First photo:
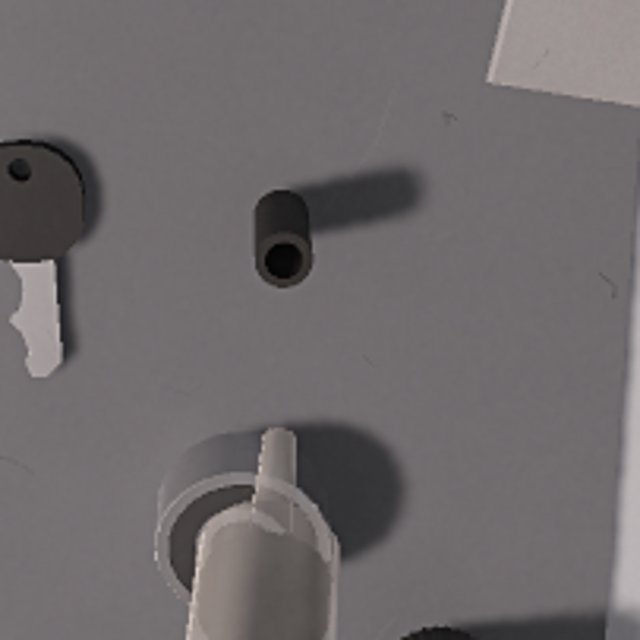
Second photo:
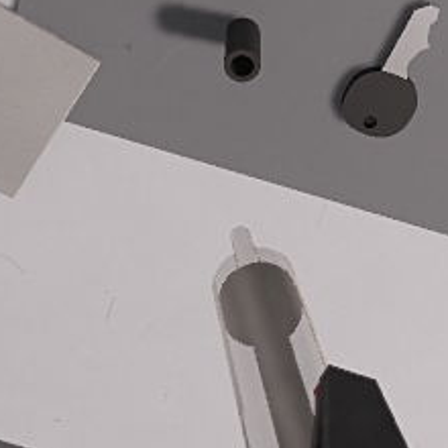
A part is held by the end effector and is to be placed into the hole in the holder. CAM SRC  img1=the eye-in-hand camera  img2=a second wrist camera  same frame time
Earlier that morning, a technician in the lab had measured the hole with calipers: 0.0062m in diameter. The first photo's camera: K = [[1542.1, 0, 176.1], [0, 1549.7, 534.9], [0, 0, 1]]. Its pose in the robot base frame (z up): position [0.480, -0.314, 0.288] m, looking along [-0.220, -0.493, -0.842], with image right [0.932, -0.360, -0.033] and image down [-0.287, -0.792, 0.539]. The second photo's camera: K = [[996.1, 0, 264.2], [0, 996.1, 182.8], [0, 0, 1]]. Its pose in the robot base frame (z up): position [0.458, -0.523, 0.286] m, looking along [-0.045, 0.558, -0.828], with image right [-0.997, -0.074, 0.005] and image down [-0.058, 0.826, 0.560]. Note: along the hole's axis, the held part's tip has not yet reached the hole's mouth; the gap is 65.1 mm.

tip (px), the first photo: x=279, y=440
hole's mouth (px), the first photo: x=284, y=260
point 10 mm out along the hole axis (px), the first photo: x=285, y=286
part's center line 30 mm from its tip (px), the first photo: x=262, y=622
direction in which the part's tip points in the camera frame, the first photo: [0.11, -0.69, 0.71]
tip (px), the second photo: x=240, y=235
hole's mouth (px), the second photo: x=242, y=66
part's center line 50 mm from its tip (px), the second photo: x=283, y=384
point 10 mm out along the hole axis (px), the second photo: x=241, y=85
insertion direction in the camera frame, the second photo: [0.00, -0.56, 0.83]
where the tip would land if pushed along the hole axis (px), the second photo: x=244, y=81
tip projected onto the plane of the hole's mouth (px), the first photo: x=270, y=237

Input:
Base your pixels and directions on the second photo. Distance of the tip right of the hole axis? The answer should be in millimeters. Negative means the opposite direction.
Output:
0.6

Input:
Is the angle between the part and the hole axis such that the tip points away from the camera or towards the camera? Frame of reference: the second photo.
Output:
away

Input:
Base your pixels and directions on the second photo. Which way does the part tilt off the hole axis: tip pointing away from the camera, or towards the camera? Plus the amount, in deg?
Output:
away, 9°

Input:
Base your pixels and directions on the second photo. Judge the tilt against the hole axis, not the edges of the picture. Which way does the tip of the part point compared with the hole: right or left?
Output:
Left

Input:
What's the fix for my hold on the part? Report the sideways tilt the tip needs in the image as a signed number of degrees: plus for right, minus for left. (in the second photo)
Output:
9°

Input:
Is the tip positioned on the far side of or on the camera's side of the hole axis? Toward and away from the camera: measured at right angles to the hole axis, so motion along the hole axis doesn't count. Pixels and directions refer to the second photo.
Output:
far side

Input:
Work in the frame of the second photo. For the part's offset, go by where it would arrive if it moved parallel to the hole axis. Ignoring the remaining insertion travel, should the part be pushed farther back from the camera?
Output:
No.

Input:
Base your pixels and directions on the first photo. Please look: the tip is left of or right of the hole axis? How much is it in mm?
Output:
left, 2.0 mm

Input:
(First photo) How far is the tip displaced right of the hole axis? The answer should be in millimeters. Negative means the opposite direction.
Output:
-2.0

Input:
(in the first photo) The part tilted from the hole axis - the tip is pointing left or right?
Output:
right

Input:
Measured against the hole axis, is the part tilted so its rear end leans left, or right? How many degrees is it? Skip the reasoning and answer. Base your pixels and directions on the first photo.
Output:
left, 5°

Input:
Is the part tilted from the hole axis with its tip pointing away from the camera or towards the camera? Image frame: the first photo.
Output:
towards

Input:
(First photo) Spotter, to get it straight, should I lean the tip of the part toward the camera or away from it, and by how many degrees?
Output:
Away from the camera, 11°
